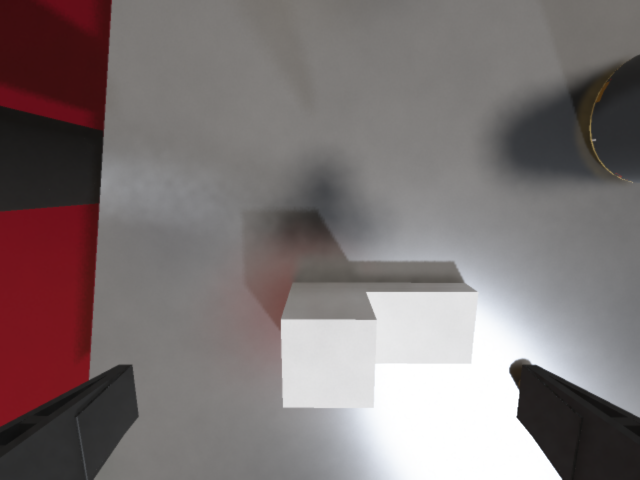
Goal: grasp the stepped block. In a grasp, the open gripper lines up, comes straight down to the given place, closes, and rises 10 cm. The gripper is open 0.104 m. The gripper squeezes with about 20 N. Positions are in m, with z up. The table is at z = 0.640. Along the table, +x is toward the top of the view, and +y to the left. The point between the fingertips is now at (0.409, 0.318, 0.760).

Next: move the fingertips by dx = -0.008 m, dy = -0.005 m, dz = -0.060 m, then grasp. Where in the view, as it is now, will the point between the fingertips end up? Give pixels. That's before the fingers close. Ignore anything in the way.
(335, 321)

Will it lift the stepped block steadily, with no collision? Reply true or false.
false
